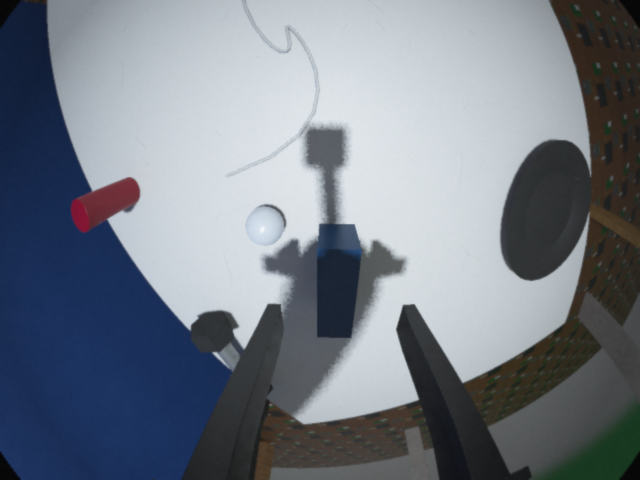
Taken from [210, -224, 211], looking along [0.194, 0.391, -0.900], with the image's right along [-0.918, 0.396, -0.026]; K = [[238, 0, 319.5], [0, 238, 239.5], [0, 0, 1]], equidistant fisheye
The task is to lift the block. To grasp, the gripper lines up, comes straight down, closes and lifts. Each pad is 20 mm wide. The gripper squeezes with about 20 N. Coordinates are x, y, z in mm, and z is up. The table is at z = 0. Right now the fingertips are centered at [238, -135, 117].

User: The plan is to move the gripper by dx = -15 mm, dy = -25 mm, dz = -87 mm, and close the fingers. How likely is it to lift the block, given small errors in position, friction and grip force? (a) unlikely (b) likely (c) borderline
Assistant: a

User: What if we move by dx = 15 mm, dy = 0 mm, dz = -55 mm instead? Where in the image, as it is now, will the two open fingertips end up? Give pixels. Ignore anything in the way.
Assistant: [276, 271] and [362, 273]

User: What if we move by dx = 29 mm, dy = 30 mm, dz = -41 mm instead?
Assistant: [277, 315] and [359, 317]

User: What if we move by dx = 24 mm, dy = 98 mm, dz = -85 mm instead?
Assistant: [319, 328] and [378, 328]
